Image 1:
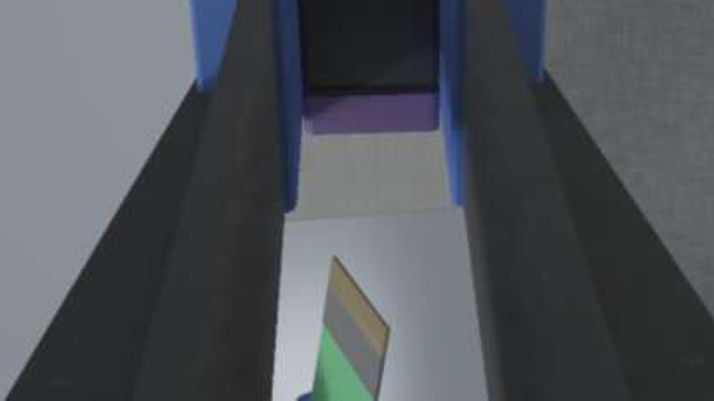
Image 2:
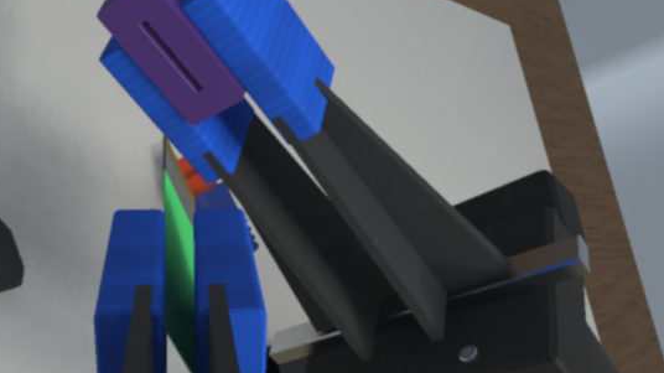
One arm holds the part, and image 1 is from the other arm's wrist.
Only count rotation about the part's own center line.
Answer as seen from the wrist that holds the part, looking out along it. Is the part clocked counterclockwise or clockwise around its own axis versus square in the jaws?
counterclockwise
